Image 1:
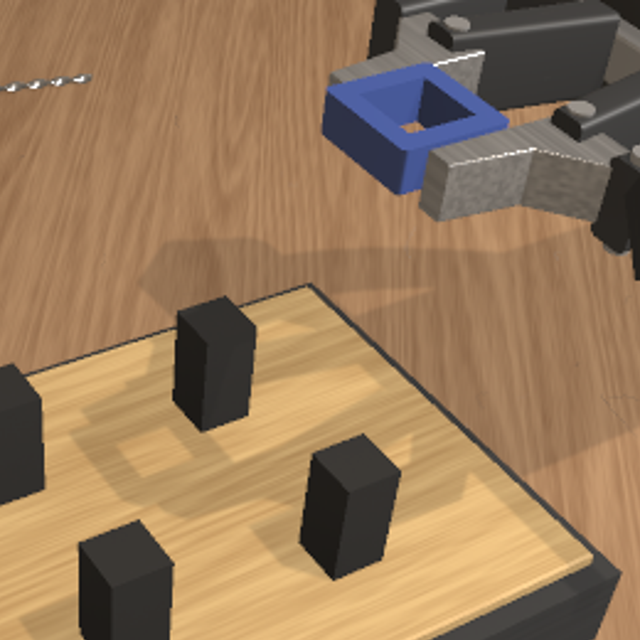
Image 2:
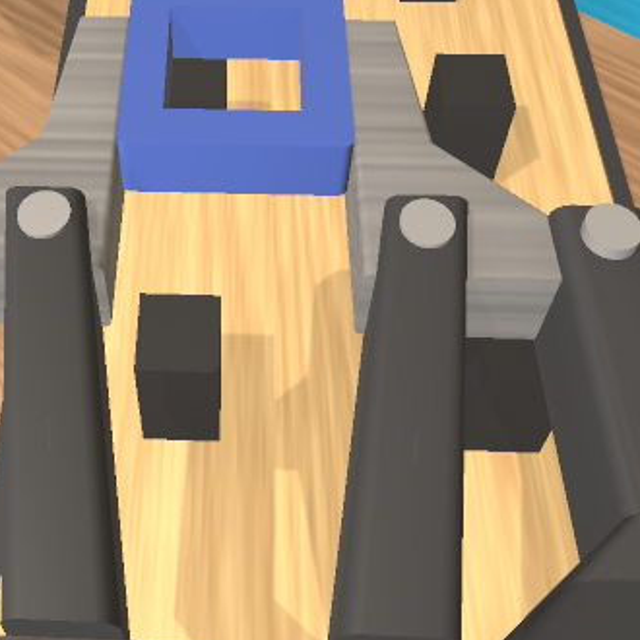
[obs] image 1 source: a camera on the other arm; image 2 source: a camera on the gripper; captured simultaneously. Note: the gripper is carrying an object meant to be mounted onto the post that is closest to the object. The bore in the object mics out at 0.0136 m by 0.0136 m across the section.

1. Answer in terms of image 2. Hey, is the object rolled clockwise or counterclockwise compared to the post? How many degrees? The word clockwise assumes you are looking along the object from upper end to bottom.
0 degrees
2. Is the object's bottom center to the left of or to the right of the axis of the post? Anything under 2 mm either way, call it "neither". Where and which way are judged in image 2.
right
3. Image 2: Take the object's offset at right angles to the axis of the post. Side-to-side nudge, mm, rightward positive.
-7.7 mm
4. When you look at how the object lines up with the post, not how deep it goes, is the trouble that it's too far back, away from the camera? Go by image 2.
No
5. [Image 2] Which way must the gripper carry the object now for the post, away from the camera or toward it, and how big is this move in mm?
Away from the camera, 6.7 mm.
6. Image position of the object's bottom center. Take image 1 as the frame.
[409, 149]
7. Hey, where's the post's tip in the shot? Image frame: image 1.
[356, 462]
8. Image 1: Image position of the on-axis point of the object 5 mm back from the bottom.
[414, 121]
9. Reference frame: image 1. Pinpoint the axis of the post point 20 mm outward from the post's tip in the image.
[371, 380]
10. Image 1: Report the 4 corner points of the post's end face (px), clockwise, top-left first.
[311, 453], [363, 433], [401, 471], [349, 492]
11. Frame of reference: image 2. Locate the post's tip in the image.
[178, 331]
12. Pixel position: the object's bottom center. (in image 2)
[235, 107]
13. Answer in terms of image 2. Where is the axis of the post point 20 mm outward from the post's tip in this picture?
[174, 260]
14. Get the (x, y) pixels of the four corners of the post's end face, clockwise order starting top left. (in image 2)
[140, 293], [221, 295], [219, 372], [133, 369]
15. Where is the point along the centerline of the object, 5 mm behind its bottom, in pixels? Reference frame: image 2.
[235, 76]
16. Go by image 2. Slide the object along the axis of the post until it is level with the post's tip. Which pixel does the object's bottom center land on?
[231, 373]
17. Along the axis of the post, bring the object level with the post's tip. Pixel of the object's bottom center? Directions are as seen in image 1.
[358, 427]
